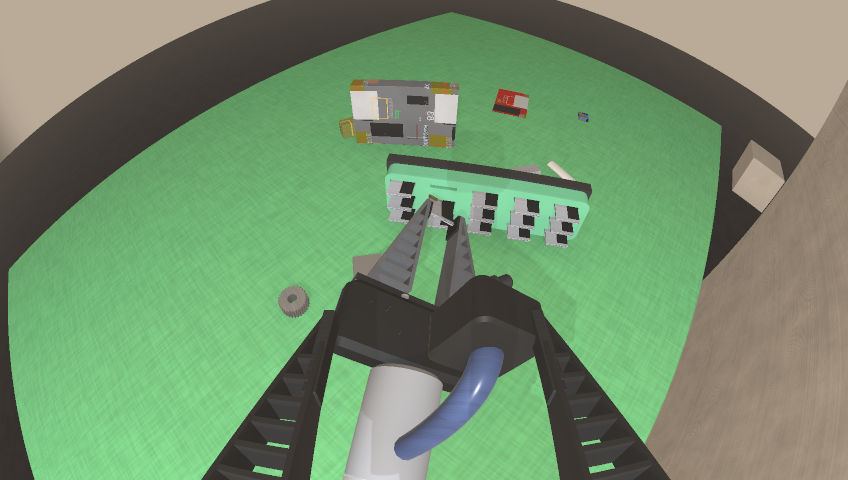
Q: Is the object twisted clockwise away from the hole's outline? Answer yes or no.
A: Yes
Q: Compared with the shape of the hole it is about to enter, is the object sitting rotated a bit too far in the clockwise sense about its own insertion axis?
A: Yes
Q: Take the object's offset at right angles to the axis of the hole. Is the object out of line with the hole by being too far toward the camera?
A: Yes
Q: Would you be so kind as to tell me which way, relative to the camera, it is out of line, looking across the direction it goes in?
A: Toward the camera
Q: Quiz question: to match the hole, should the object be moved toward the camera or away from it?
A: Away from it
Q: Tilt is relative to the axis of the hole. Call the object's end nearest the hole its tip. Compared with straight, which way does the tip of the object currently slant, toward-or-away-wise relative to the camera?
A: Away from the camera
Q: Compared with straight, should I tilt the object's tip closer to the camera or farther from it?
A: Closer to the camera.
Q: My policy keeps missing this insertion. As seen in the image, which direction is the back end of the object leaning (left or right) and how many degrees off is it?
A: Right, 6 degrees
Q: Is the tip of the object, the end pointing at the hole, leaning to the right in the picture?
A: No
